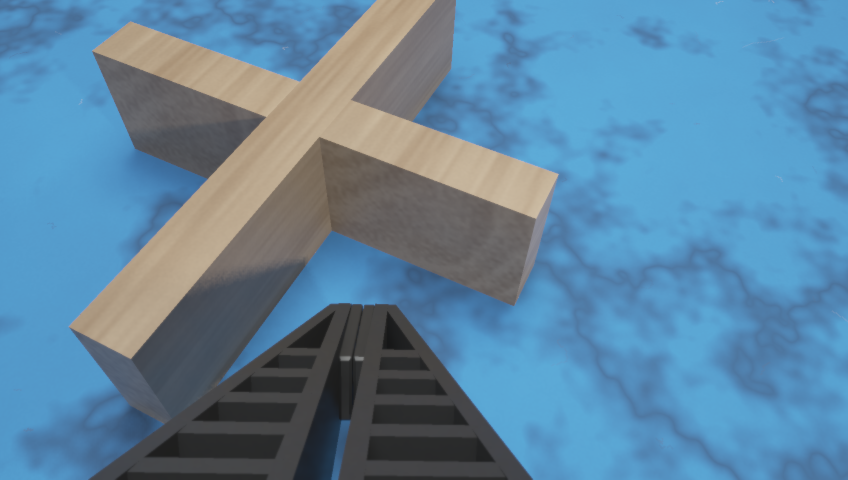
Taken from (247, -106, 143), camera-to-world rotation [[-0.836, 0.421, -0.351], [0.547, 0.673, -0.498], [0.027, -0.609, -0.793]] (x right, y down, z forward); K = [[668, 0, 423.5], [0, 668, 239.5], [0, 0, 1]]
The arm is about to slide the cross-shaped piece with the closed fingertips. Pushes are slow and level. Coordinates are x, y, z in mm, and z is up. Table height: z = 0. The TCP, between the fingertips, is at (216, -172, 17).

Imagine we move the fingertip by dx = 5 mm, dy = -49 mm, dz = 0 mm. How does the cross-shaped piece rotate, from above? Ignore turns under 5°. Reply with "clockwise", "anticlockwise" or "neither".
clockwise

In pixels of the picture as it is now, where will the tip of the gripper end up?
(246, 196)

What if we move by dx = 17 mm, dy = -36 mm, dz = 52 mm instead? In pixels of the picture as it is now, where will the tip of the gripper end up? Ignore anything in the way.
(156, 70)

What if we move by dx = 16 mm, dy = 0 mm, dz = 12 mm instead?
(287, 338)

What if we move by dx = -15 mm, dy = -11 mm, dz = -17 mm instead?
(397, 303)

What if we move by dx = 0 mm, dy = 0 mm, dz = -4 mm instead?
(364, 340)

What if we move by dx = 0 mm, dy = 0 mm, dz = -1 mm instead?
(363, 333)
